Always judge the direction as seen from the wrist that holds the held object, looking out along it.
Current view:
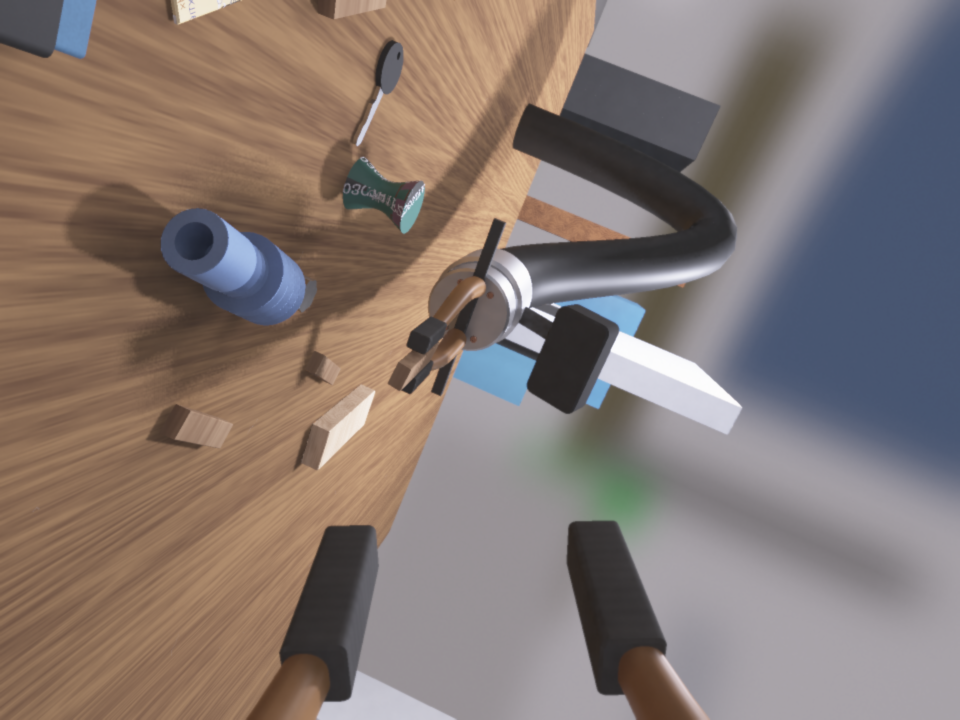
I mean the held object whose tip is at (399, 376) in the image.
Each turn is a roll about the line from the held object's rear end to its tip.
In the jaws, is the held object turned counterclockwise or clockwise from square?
Counterclockwise
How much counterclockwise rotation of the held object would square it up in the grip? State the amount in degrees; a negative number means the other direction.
-8
